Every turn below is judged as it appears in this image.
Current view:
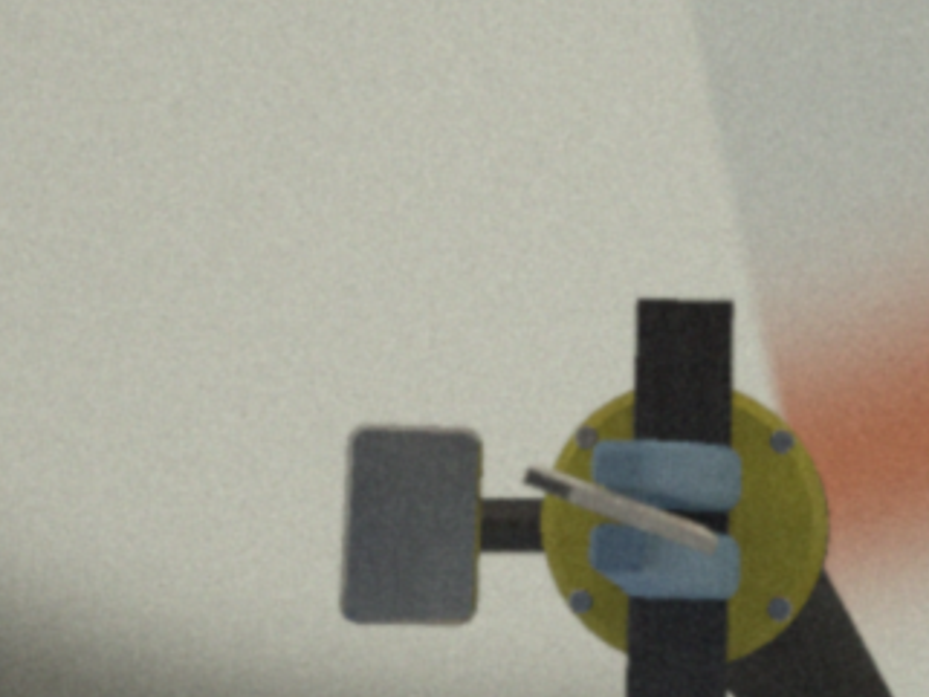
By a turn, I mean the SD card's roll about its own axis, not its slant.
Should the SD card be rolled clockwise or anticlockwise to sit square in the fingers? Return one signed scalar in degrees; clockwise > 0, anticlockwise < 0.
-19
